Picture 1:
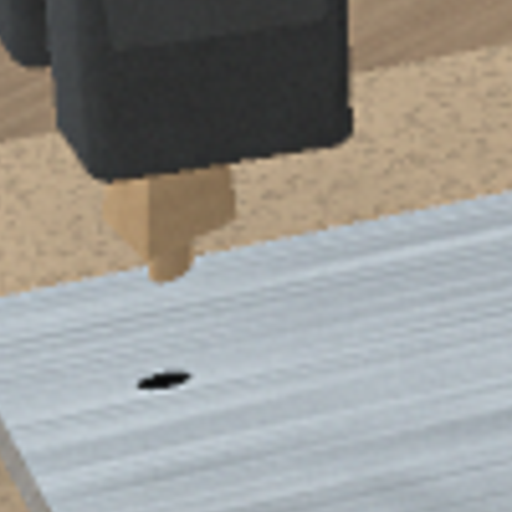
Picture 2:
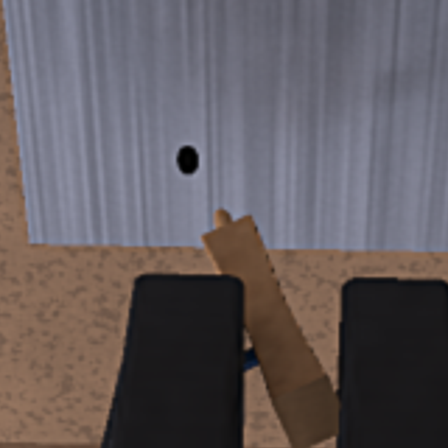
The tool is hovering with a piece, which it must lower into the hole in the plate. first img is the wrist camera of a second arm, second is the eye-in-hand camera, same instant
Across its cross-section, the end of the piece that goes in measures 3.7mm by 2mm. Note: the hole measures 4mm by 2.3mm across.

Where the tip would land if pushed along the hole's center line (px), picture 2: (227, 157)
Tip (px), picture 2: (223, 220)
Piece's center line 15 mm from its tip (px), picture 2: (265, 313)
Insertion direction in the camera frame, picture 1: [0.03, 0.81, 0.58]
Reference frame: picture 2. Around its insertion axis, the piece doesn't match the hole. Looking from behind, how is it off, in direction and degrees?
Counter-clockwise by 17.5°
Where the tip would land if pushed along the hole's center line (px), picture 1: (186, 405)
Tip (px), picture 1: (170, 270)
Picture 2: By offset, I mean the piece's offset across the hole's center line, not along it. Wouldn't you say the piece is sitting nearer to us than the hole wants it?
Yes
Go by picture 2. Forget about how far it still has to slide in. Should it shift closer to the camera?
No
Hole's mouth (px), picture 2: (188, 160)
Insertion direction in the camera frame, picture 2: [0.01, -0.60, 0.80]
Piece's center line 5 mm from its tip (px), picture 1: (170, 219)
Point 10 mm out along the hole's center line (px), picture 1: (149, 259)
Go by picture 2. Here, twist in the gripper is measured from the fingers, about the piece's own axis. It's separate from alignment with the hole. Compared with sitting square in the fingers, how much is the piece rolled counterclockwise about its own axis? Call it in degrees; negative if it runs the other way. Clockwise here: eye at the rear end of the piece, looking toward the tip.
17.6
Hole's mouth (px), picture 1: (163, 380)
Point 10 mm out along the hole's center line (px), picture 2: (181, 217)
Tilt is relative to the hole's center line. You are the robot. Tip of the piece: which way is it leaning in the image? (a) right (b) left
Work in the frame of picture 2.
b
